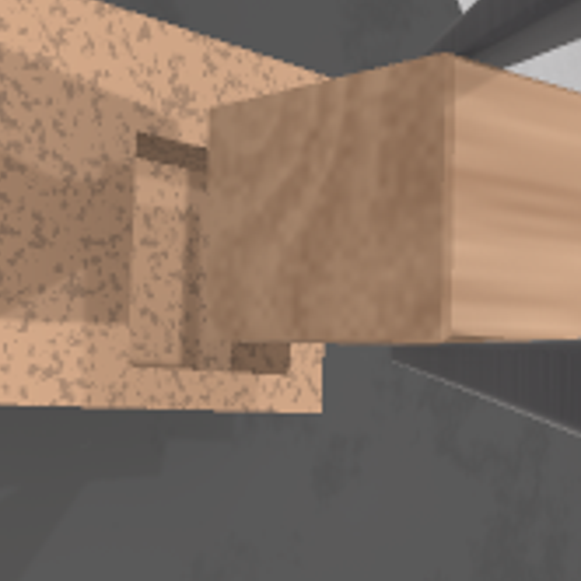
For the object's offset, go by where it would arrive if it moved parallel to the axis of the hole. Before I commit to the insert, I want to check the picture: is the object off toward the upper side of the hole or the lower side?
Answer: It's off toward the upper side in the picture.
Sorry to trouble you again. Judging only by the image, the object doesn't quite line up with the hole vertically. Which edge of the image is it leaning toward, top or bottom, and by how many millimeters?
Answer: Top, 3.3 mm
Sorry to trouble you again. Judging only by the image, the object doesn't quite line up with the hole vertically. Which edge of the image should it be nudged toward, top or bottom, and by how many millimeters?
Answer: Bottom, 3.3 mm
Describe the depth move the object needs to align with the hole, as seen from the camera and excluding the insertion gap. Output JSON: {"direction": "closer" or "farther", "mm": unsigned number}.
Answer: {"direction": "farther", "mm": 5.8}
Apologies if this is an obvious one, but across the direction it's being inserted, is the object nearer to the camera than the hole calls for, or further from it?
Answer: nearer
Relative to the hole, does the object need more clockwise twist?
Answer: Yes.
